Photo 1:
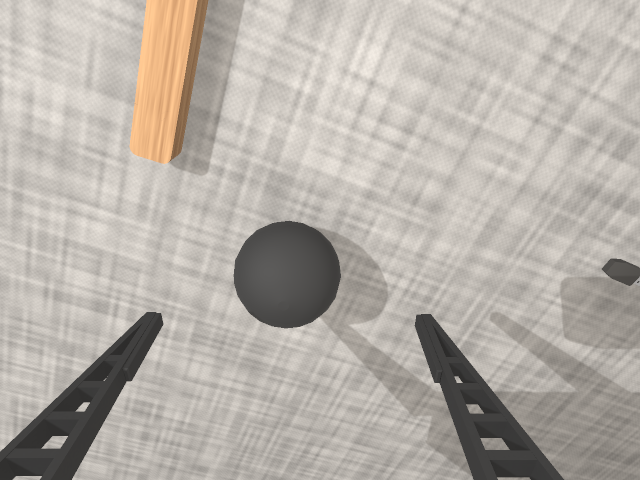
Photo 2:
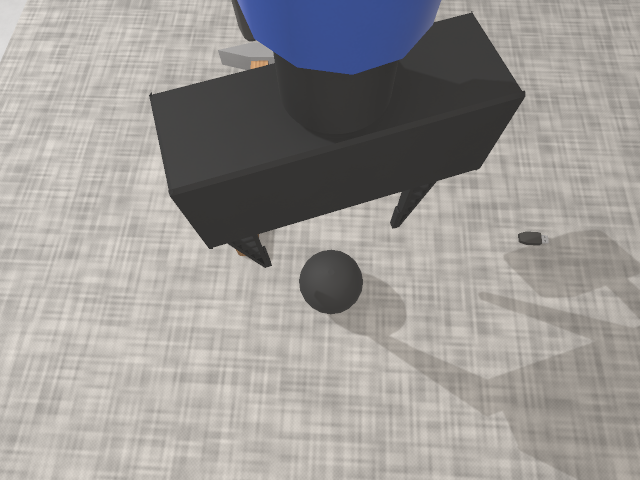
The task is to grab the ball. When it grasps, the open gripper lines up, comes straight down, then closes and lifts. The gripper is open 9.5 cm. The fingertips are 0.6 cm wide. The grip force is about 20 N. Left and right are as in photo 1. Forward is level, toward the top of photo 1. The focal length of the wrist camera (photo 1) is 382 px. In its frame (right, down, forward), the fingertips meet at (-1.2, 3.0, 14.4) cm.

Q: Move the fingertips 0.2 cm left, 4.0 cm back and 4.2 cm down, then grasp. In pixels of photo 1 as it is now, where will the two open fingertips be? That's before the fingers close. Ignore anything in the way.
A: (203, 328) and (385, 330)

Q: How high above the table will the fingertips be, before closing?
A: 3.8 cm

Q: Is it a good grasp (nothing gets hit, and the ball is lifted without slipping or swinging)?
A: No
